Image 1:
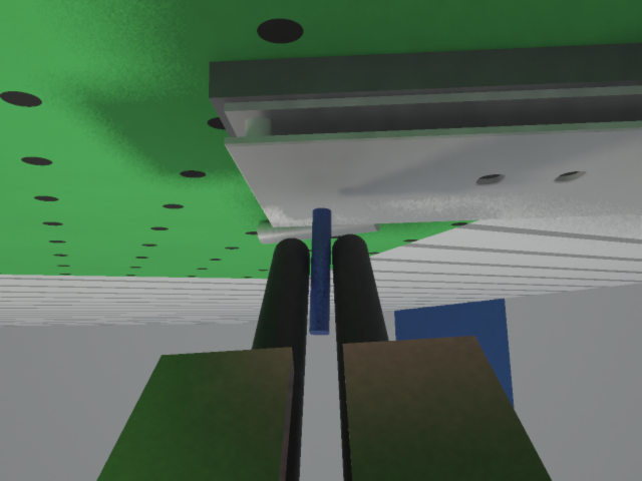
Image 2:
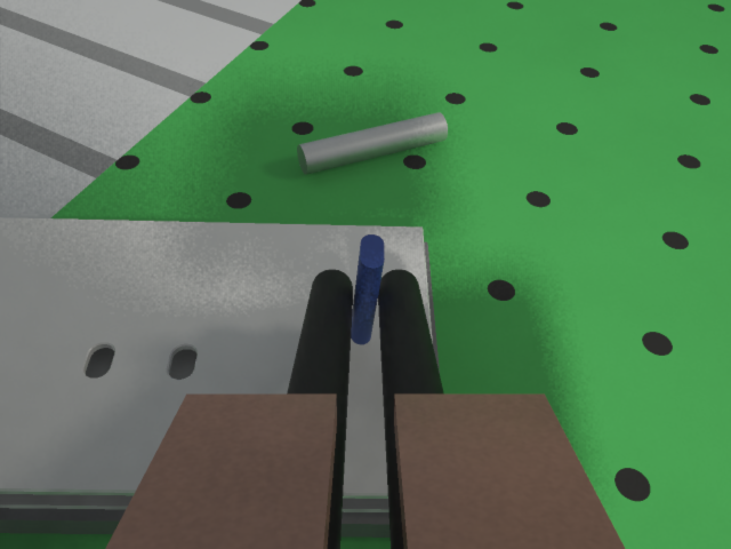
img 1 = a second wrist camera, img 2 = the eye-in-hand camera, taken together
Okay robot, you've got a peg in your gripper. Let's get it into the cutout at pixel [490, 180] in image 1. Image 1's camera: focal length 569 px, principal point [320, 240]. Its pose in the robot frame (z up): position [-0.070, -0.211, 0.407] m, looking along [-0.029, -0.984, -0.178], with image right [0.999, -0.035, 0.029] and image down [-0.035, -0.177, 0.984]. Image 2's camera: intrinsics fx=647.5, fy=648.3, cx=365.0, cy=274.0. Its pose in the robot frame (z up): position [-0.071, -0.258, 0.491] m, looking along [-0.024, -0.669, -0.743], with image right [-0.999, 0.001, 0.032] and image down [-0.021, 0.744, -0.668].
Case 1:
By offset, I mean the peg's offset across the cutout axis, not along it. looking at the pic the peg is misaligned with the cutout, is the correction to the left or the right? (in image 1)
to the right
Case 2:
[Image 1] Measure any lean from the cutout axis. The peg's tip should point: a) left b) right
a
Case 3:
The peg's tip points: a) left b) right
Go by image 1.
b
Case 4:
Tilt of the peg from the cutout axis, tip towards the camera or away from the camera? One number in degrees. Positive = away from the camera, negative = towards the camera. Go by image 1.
7
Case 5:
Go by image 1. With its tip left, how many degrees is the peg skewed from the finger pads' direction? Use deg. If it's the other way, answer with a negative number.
-5
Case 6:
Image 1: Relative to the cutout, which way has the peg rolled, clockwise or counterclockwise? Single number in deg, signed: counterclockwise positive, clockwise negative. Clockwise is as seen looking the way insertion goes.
0
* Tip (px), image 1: [322, 213]
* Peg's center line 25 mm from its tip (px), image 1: [319, 316]
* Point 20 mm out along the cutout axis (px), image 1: [497, 266]
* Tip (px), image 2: [361, 329]
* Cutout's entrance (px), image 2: [182, 361]
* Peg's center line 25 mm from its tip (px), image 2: [370, 262]
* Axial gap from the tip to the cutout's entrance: 5 mm
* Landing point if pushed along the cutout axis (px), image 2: [360, 342]
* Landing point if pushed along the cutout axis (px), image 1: [321, 193]
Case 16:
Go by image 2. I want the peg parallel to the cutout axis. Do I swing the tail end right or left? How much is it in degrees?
Left, 1 deg
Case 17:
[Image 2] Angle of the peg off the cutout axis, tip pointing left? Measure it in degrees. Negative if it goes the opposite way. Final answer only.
1
